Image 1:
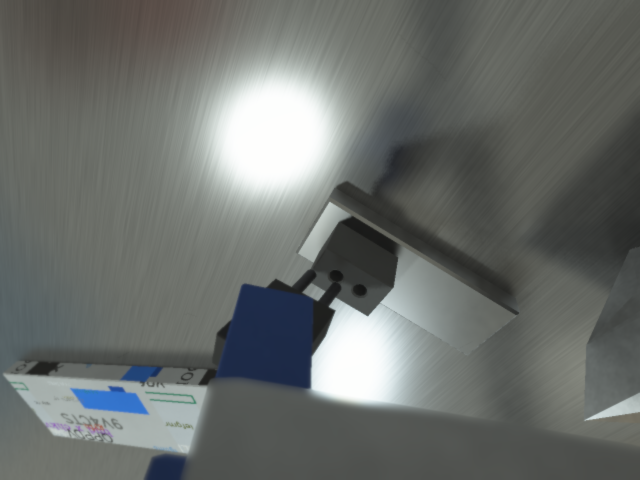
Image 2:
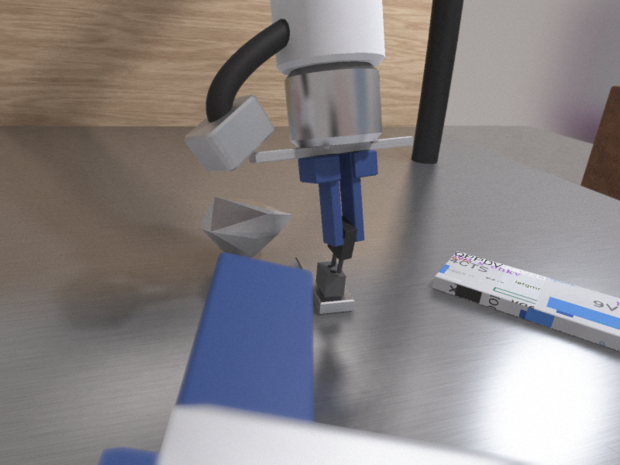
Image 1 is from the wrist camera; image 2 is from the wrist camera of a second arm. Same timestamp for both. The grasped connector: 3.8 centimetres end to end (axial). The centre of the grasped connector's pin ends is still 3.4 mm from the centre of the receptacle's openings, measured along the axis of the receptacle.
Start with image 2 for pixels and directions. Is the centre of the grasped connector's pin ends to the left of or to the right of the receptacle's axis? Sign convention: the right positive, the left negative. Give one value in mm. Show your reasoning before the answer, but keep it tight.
Tip at [335, 268], receptacle at [331, 268]
Gap along the axis ≈ 3.4 mm
Pushed straight in, it lands at [335, 273]
Its miss has a component of 4.5 px to the right
Scale that way ≈ 1.44 px/mm
Offset = 4.5 / 1.44 = 3.1 mm
Answer: 3.1

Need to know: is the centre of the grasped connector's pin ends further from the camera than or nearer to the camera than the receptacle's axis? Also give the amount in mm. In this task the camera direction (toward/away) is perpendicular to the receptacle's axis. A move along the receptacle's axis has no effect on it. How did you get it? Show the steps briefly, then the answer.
Image 2: tip at [335, 268], receptacle at [331, 268]
Image 1: tip at [323, 280], receptacle at [347, 283]
Let g be the gap along the axis, d the offset away from image 2's camera, and s the offset to the right in image 2
s ≈ 3.2 mm
In image 2 it looks 0.2 mm out along the axis: 0.88 g + 0.47 d = 0.2
In image 1 it looks -6.7 mm across the axis (right is positive): 0.8 d - 0.6 s = -6.7
Solving: g = 3.4 mm, d = -6.0 mm
Answer: 6.0 mm nearer

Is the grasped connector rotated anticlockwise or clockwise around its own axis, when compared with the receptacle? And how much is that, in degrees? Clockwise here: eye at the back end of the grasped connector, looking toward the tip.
13° anticlockwise

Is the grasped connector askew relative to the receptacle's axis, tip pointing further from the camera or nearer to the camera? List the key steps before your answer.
If it were straight, the grasped connector would be seen about 62° from end-on
It's seen about 52° from end-on
Its back end leans 62 - 52 = 10° nearer to the camera, so its tip points further from the camera
Answer: further
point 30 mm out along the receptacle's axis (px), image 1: [321, 363]
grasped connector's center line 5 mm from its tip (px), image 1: [316, 289]
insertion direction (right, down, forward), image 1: [0.25, -0.49, 0.84]
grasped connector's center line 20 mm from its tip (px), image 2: [340, 245]
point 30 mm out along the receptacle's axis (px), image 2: [335, 229]
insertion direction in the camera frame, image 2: [-0.07, 0.91, 0.40]
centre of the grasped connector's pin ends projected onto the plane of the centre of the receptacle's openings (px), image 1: [326, 273]
